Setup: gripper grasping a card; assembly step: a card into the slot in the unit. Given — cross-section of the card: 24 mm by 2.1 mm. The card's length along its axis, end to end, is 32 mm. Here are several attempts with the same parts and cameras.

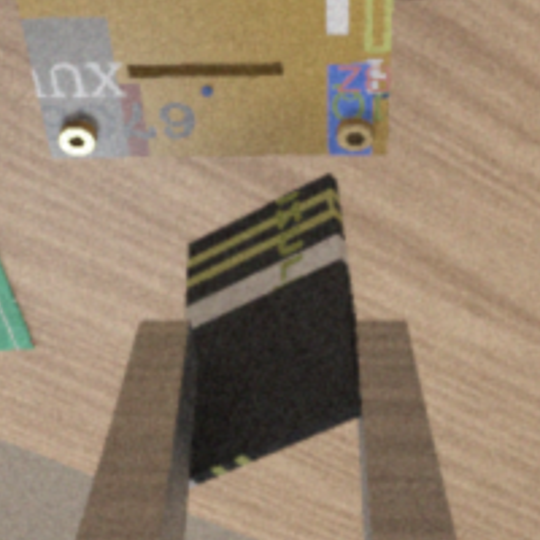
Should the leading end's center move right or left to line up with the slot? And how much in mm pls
10.1 mm left
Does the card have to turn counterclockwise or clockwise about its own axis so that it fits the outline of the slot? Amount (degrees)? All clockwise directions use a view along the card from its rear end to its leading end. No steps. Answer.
32 degrees clockwise
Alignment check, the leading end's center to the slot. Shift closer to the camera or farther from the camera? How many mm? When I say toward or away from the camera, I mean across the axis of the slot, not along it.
6.0 mm closer
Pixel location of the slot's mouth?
(204, 70)

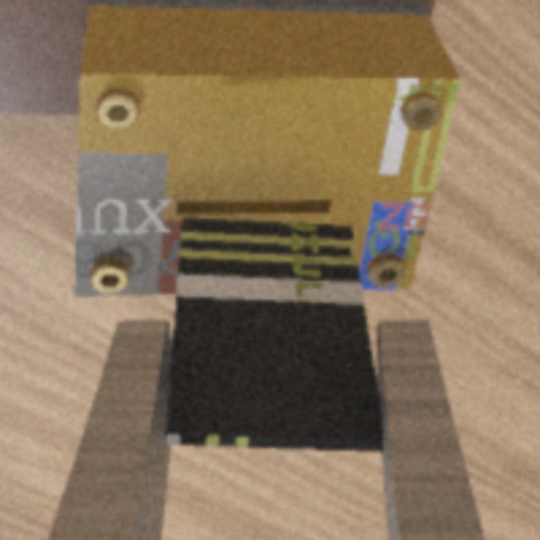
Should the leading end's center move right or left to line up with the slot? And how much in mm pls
1.4 mm left
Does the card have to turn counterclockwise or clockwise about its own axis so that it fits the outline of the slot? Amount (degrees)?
1 degree clockwise
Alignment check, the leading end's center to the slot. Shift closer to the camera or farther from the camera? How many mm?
8.7 mm farther
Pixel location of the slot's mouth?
(254, 207)

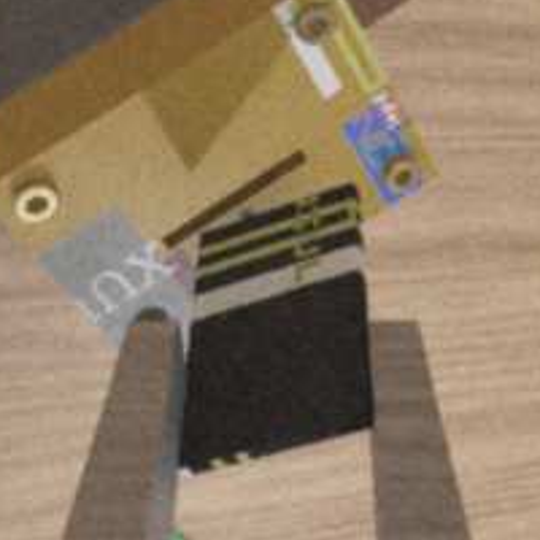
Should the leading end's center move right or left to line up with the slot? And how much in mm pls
4.9 mm left
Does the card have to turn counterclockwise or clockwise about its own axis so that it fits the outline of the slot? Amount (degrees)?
2 degrees clockwise
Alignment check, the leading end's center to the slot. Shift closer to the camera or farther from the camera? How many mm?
3.3 mm farther
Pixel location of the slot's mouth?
(235, 199)

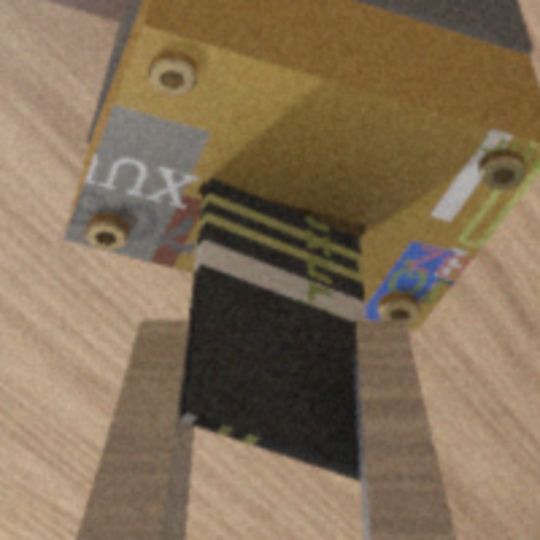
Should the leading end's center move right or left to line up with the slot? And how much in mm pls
0.0 mm
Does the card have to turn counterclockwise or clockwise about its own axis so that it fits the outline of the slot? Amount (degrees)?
9 degrees counterclockwise
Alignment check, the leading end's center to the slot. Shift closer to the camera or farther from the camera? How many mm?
0.0 mm
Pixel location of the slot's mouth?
(283, 209)

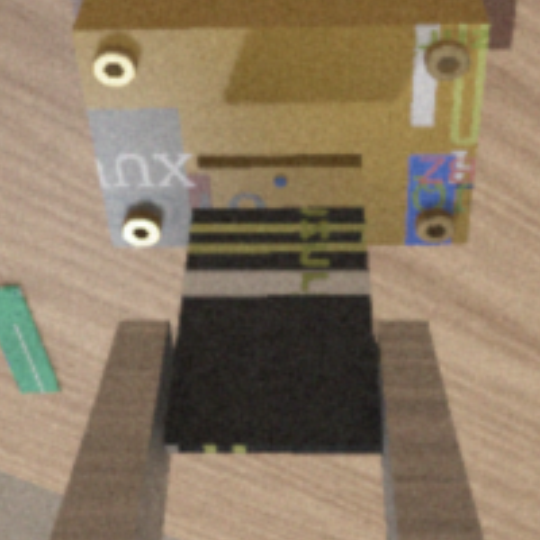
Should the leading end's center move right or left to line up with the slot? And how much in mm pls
0.0 mm
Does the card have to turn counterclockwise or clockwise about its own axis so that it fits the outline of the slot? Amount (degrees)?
0 degrees
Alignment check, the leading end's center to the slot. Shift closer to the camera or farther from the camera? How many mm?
0.0 mm
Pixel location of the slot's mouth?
(279, 161)

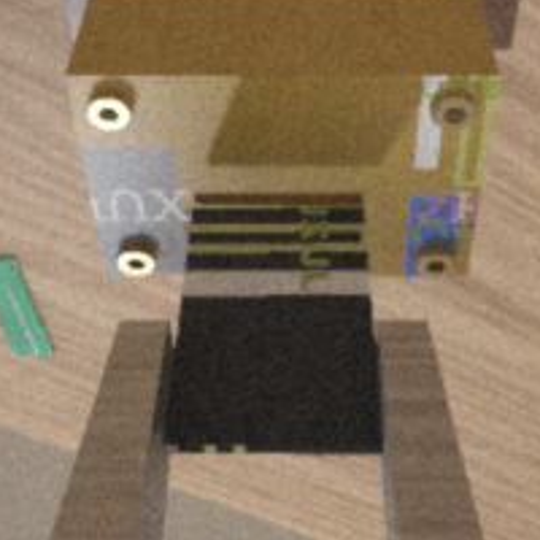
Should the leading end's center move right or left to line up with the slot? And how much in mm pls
0.1 mm left
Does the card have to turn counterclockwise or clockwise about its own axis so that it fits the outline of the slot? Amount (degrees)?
1 degree clockwise
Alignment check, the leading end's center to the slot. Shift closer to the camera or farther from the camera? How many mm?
2.7 mm farther
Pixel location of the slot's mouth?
(278, 199)

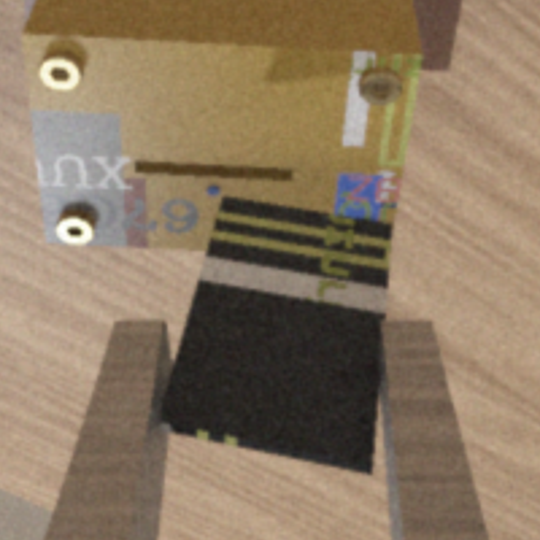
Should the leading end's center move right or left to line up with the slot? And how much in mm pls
13.9 mm left
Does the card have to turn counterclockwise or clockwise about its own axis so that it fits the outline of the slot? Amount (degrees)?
1 degree clockwise
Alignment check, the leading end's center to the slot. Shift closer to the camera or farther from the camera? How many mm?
5.7 mm farther
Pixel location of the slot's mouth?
(213, 170)
